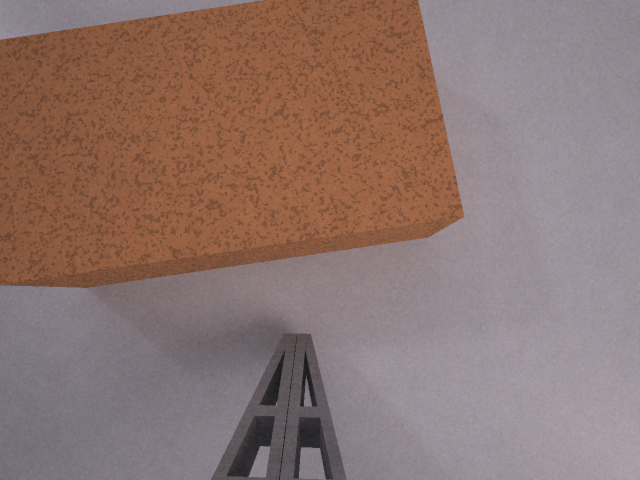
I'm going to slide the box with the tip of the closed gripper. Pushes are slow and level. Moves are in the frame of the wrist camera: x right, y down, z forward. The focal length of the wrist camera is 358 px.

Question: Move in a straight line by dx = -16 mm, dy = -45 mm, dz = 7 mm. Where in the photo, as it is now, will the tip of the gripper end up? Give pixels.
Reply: (253, 209)

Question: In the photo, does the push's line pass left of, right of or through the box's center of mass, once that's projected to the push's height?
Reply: Through it

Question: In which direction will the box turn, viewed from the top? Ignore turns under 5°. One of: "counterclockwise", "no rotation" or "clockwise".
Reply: no rotation

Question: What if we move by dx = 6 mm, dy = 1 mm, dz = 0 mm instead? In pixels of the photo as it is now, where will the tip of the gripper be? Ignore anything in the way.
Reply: (316, 348)

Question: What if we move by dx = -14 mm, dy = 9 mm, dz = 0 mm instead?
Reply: (256, 374)
